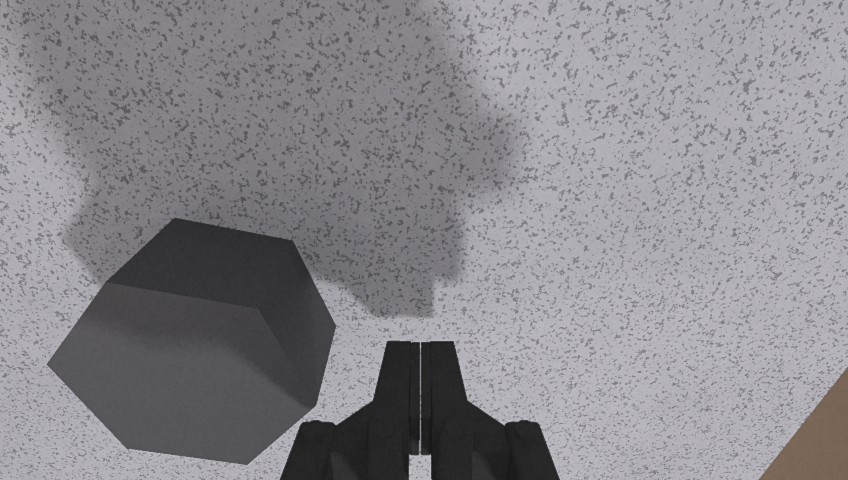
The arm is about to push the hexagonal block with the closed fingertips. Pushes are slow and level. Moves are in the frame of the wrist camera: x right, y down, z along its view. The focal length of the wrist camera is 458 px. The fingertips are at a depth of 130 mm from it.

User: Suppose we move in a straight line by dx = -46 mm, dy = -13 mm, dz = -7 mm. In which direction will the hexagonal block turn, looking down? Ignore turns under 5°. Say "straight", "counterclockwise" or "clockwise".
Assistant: counterclockwise

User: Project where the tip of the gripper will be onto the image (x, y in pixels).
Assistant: [247, 320]

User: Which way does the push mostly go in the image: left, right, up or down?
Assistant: left

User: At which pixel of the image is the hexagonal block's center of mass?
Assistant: [211, 342]

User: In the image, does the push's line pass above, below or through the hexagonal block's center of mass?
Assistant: Above it
